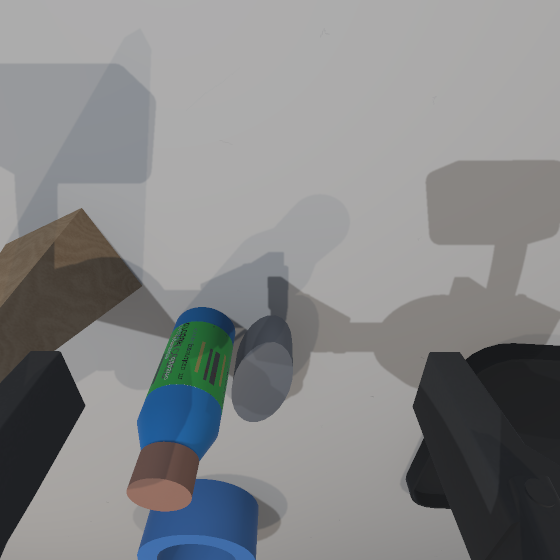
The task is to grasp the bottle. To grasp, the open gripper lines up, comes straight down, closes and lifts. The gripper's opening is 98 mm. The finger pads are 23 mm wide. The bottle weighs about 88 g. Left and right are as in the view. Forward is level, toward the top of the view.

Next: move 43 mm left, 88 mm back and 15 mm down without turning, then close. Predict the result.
It's held firmly, and lifts cleanly.

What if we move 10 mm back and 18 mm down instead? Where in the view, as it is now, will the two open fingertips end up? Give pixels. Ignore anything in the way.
(109, 359) and (396, 360)

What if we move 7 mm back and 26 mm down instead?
(116, 338) and (391, 339)

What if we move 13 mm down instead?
(96, 347) and (406, 348)

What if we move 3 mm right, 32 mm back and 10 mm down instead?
(125, 420) and (399, 421)
